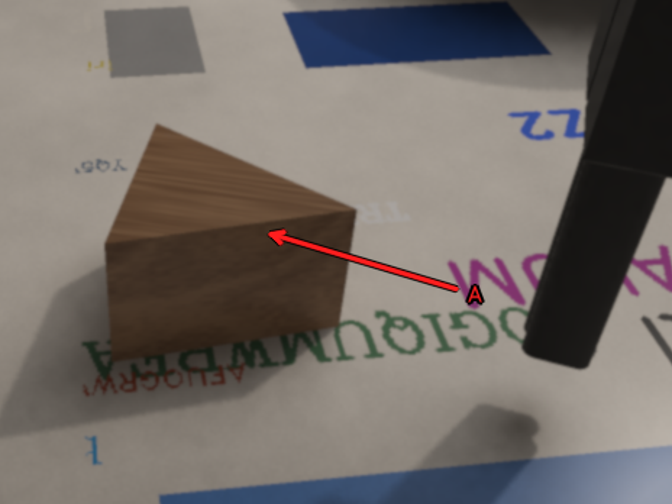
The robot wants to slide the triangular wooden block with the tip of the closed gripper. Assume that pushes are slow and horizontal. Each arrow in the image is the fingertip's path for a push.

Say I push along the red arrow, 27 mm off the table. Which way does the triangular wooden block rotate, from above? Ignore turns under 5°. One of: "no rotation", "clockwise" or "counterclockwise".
counterclockwise
